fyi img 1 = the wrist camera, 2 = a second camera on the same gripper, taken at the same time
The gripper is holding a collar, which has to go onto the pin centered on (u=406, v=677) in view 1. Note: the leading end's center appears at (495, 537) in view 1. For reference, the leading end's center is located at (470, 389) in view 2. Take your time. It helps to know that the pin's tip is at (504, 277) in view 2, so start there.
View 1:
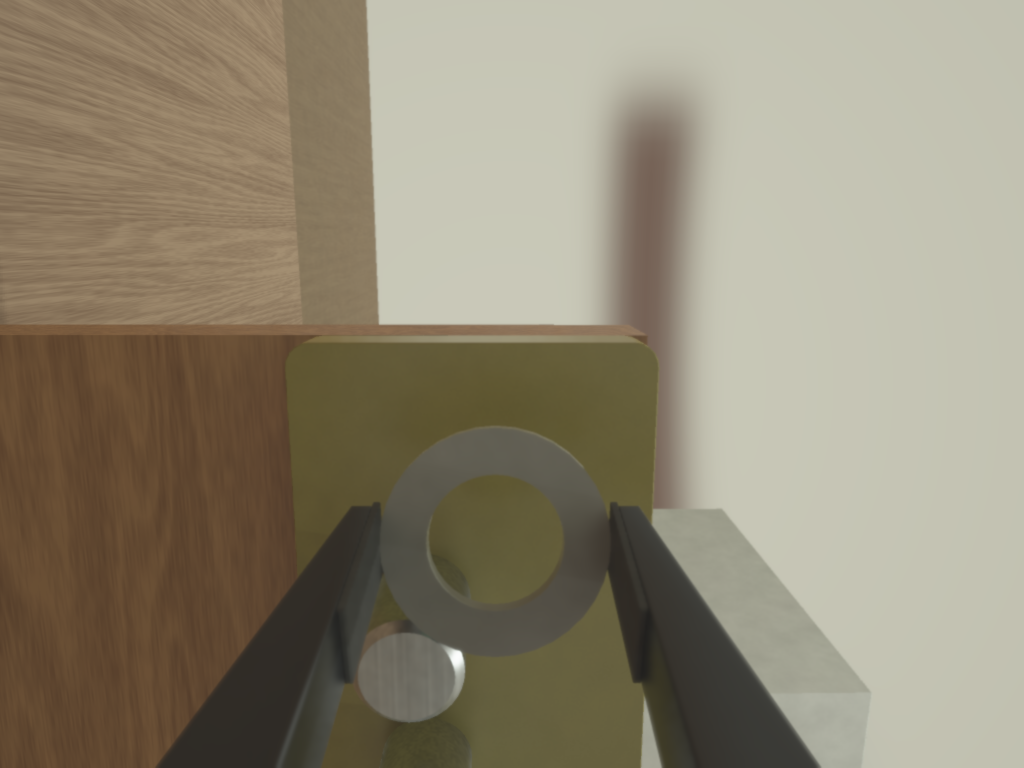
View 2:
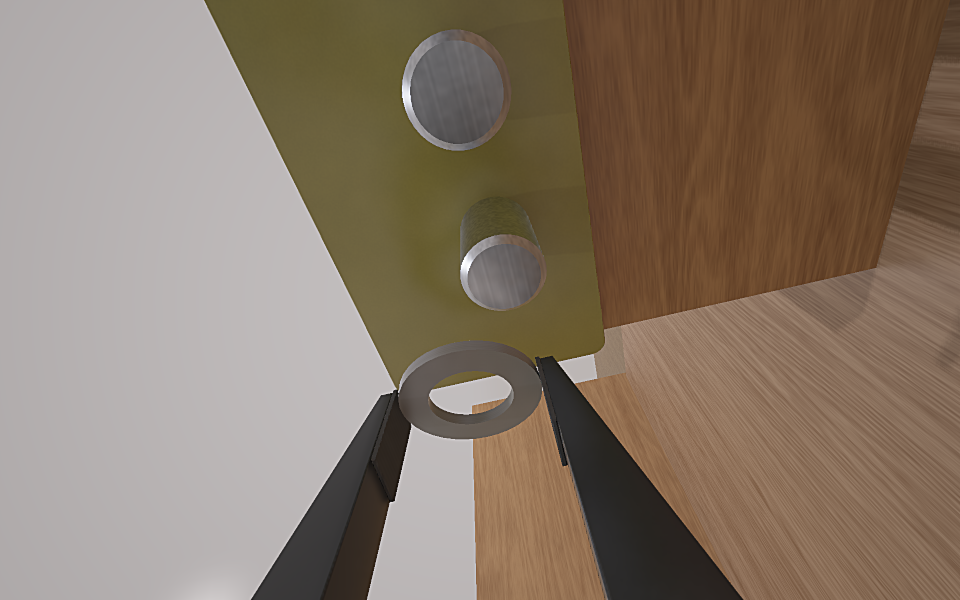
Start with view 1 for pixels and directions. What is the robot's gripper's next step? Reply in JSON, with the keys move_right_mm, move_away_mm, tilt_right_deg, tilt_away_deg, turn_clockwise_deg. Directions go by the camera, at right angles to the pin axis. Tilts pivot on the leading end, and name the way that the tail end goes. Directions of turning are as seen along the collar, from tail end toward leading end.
{"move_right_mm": -14.8, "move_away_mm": 37.2, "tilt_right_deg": 2, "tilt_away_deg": 9, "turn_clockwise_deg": 0}
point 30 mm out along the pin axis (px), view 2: (516, 340)
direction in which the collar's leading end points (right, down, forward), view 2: [-0.09, -0.64, 0.76]
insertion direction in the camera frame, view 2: [-0.04, -0.52, 0.85]
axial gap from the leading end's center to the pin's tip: 4.9 mm
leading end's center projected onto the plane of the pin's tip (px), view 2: (470, 379)
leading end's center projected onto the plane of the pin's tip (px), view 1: (495, 528)
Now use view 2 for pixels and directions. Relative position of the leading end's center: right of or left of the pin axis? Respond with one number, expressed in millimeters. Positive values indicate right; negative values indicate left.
-13.5
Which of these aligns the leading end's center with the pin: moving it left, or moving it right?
right
